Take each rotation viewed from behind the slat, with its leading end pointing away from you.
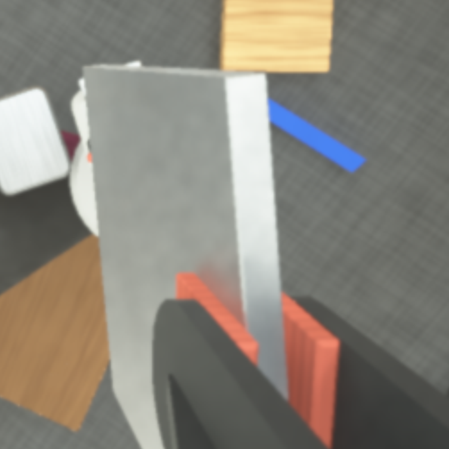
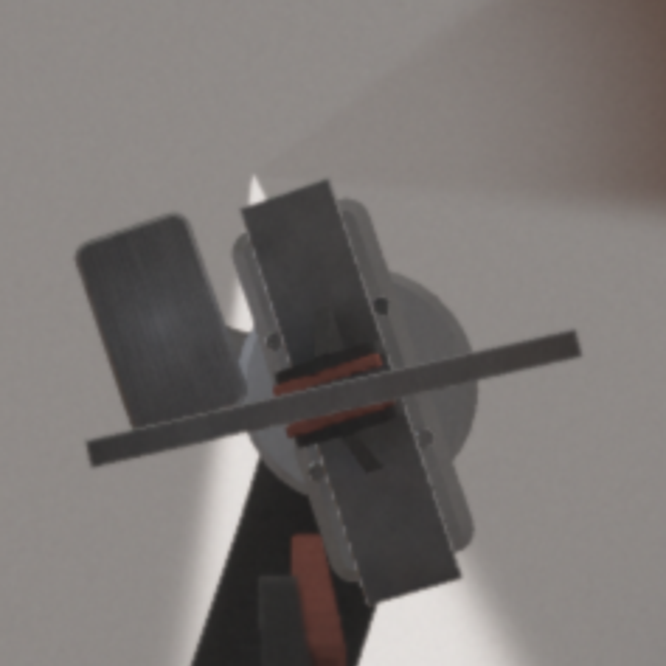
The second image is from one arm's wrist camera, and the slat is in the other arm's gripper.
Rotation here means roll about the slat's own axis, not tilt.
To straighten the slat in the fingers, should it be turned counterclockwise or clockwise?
Clockwise
